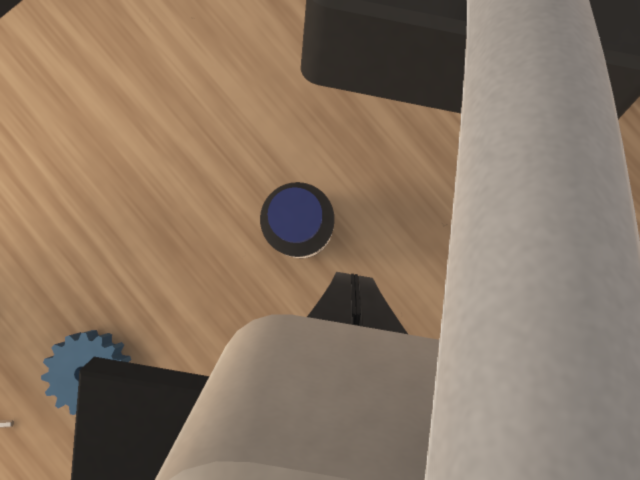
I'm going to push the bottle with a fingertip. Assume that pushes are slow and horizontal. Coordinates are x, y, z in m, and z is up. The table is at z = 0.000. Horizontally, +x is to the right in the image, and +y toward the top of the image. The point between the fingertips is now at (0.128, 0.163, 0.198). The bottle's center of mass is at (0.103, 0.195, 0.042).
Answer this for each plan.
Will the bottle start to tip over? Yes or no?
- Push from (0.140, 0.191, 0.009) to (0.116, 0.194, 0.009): No
